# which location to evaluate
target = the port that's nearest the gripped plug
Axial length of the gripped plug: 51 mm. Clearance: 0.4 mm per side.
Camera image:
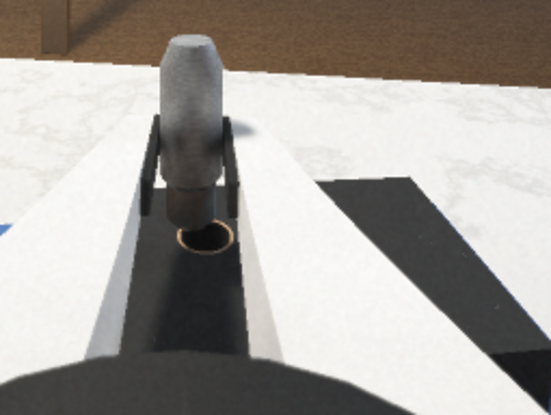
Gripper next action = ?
Shift the gripped plug 4.0 mm right and 4.0 mm farther from the camera. Then guide it straight in.
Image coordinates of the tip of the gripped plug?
[191, 221]
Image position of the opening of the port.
[205, 235]
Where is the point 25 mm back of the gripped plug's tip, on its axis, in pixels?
[191, 133]
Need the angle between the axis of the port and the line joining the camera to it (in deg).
56
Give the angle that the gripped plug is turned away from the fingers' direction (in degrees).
86
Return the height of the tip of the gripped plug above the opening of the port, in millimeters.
7.0
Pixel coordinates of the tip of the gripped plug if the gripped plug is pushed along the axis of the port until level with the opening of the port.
[190, 244]
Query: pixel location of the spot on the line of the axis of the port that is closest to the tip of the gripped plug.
[206, 212]
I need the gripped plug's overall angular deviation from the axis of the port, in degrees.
3
